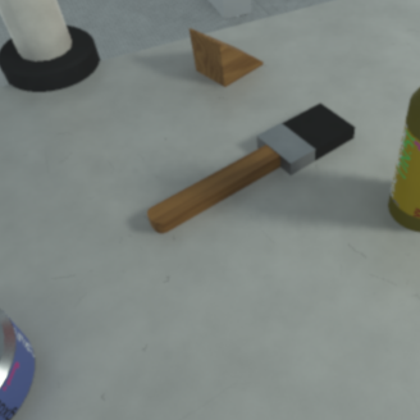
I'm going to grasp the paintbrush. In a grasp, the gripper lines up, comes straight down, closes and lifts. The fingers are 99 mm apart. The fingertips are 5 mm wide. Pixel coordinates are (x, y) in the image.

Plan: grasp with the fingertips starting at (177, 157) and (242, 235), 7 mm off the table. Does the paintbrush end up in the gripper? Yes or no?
Yes
